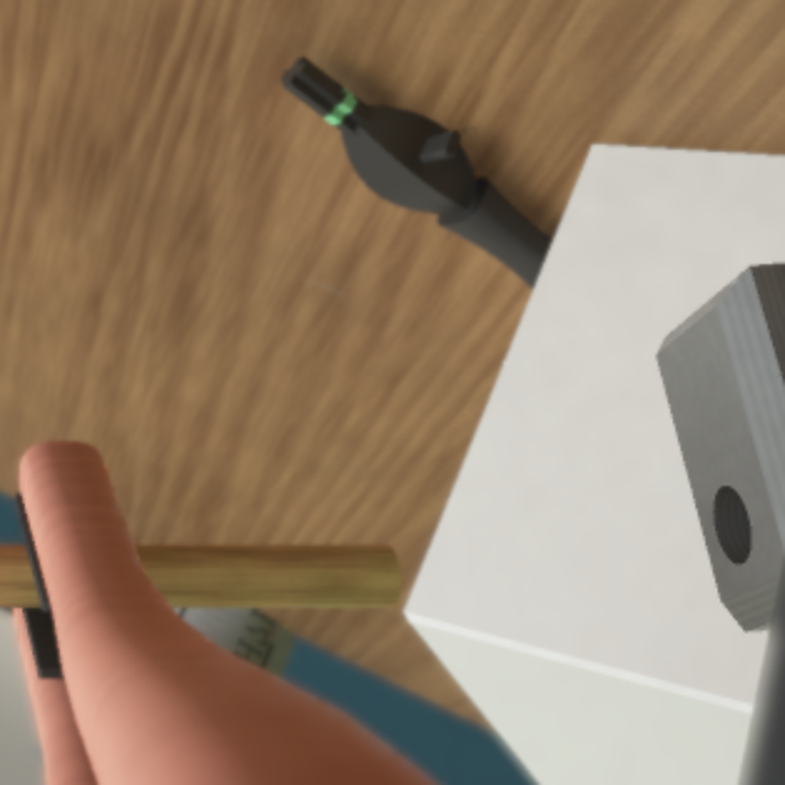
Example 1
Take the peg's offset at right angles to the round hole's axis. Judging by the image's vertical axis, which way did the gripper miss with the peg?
Down
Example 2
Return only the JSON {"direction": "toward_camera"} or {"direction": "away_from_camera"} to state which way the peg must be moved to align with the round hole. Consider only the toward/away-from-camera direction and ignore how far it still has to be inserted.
{"direction": "toward_camera"}
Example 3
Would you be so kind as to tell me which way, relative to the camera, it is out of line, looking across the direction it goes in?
Away from the camera
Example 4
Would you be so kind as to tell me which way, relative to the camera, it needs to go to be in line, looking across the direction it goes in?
Toward the camera
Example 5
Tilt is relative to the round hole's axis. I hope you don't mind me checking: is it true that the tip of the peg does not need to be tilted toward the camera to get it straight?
No
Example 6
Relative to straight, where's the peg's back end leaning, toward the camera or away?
It's leaning toward the camera.
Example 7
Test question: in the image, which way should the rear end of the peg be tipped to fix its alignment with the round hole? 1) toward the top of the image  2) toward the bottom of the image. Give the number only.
2
